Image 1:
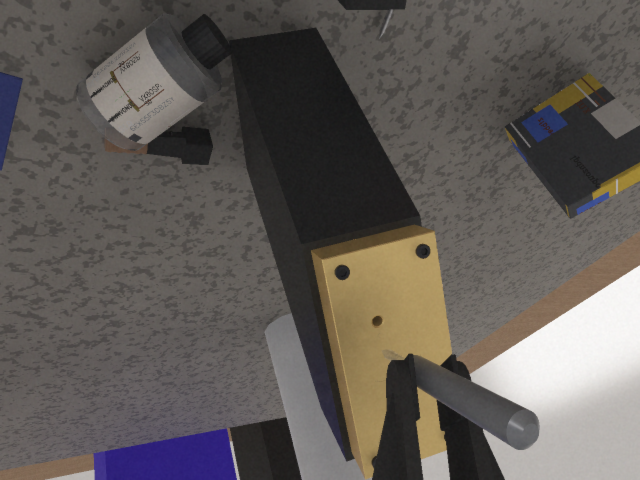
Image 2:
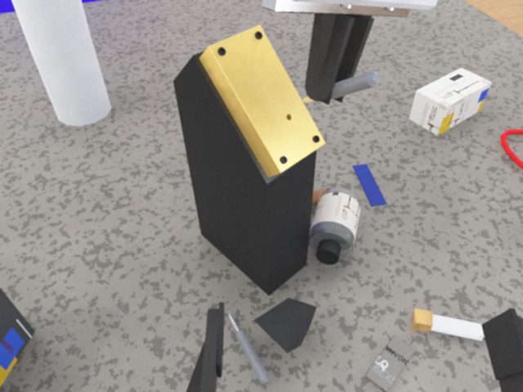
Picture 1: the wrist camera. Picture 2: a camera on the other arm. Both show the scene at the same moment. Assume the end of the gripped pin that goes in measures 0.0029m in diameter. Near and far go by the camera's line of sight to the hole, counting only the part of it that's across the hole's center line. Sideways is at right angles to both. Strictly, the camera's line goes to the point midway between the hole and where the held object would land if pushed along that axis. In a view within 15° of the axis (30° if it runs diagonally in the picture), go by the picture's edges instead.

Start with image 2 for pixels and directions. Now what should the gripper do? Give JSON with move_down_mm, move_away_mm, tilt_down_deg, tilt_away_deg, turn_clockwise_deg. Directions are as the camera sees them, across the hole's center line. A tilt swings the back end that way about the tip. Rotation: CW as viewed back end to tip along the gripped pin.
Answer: {"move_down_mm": 4.1, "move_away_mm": -4.0, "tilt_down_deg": -8, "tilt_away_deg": 5, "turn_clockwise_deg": 0}
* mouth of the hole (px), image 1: [377, 321]
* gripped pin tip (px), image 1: [382, 350]
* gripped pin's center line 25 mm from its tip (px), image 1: [424, 374]
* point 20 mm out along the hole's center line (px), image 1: [403, 344]
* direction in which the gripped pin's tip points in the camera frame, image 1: [-0.30, -0.01, 0.96]
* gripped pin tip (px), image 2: [301, 101]
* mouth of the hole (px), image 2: [289, 117]
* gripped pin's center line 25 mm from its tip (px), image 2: [327, 93]
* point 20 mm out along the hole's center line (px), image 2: [308, 106]
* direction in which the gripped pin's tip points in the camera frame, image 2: [-0.46, -0.02, 0.89]
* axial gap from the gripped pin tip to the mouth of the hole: 11.9 mm
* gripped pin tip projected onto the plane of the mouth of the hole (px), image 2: [290, 108]
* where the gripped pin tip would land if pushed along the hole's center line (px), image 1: [368, 336]
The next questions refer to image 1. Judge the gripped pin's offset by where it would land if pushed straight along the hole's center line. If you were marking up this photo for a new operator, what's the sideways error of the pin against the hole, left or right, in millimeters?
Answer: Left, 3.1 mm
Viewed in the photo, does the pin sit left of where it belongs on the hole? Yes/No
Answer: Yes
